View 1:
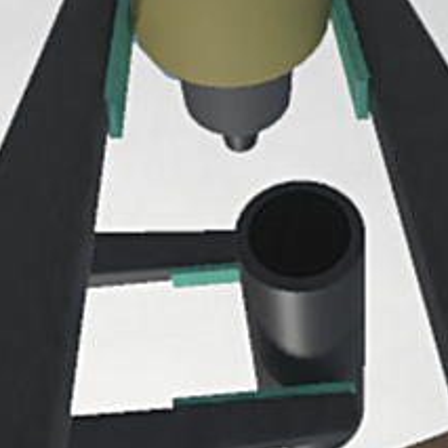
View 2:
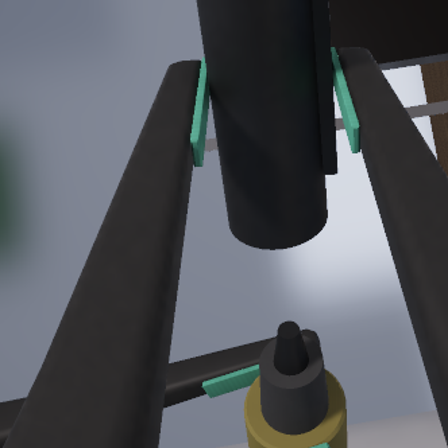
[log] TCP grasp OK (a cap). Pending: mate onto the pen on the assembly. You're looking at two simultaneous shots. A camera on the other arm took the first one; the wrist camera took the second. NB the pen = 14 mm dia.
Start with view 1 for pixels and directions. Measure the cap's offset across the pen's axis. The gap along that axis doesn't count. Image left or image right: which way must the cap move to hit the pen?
Image left
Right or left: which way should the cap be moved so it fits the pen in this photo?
left
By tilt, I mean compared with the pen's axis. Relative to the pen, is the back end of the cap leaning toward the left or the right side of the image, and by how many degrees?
Toward the right side, 2 degrees
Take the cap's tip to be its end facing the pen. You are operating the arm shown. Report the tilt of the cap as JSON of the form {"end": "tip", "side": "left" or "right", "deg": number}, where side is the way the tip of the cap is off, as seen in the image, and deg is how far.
{"end": "tip", "side": "left", "deg": 2}
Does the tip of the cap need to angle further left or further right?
Further right
